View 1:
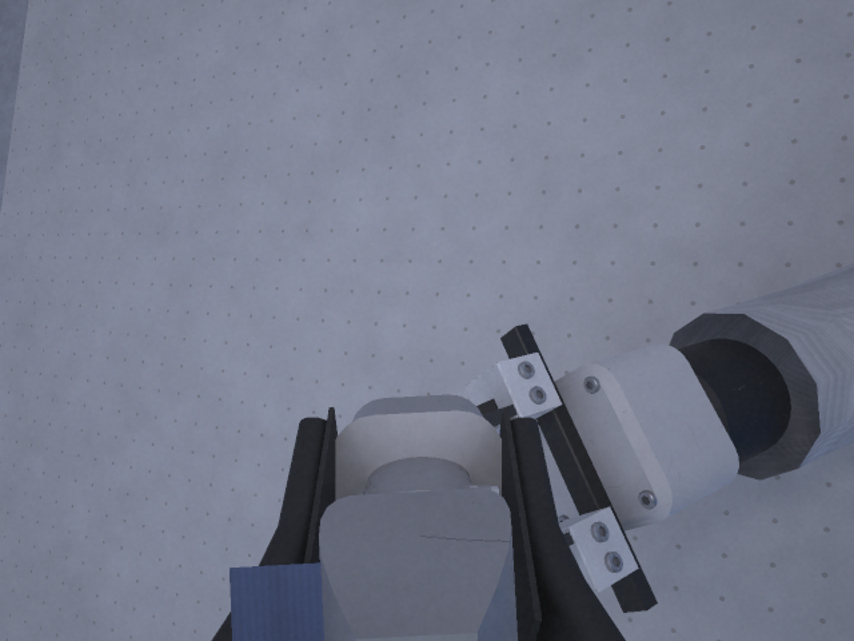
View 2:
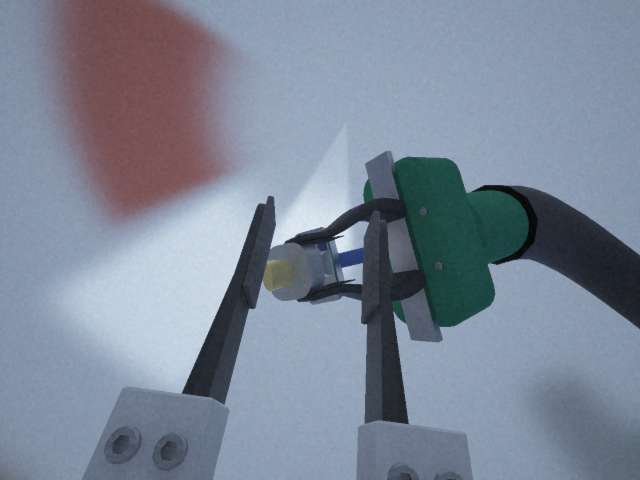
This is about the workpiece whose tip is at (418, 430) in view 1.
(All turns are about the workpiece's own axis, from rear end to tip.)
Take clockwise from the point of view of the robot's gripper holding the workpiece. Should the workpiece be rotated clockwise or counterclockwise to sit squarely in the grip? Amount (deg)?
3° clockwise

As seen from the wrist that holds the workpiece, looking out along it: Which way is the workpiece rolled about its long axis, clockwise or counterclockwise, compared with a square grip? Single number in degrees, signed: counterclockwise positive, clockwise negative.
3

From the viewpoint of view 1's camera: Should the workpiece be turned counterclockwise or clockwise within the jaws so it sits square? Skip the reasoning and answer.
Clockwise
